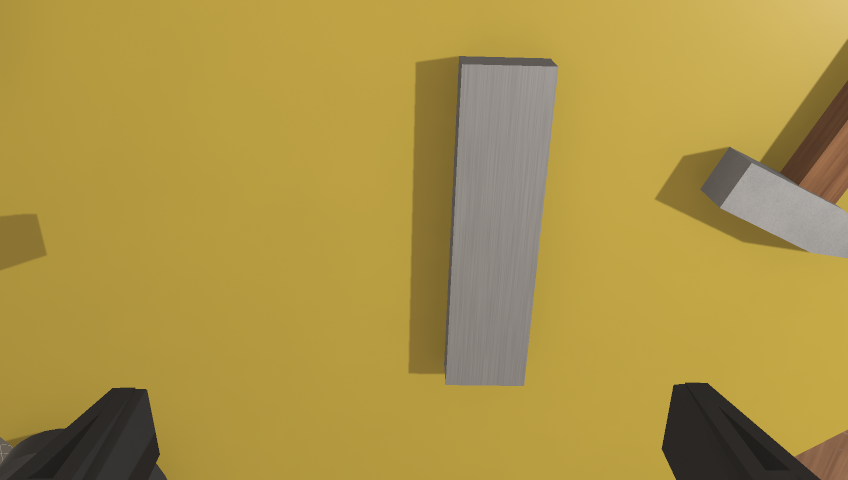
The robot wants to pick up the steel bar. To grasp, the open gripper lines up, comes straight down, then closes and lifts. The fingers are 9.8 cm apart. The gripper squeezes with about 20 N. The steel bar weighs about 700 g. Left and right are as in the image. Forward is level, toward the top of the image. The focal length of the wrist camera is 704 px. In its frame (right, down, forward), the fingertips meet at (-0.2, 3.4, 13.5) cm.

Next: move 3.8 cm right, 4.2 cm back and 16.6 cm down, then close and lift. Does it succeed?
Yes

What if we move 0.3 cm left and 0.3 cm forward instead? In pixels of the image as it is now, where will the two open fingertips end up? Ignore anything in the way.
(137, 409) and (654, 404)

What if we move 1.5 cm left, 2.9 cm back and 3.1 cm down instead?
(154, 434) and (550, 430)

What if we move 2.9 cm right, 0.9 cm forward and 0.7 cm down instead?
(311, 357) and (809, 353)

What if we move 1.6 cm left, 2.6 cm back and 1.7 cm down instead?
(128, 466) and (558, 462)

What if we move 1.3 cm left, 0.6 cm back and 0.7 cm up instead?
(74, 474) and (603, 468)

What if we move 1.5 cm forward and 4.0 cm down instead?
(200, 258) and (619, 256)
